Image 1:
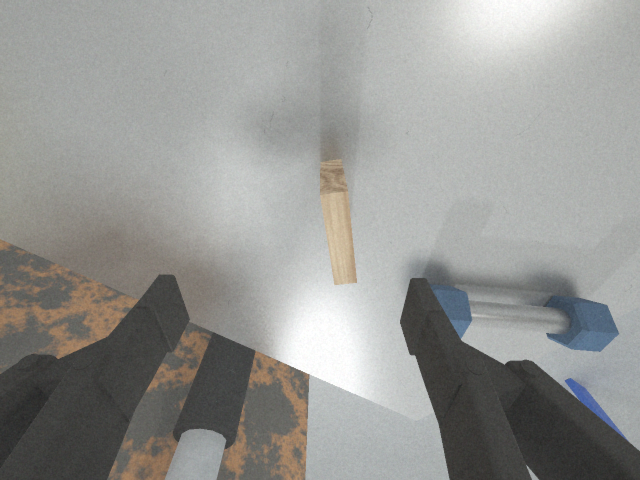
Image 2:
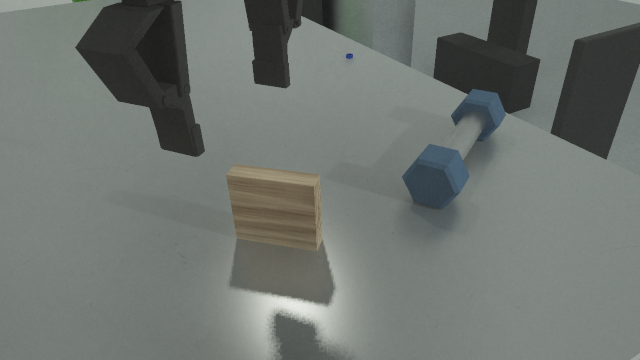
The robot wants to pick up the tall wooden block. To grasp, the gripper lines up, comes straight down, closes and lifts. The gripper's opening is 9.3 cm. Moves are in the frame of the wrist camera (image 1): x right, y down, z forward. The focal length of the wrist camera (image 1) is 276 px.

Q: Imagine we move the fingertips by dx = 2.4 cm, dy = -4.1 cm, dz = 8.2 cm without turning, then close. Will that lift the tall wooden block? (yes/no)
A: yes
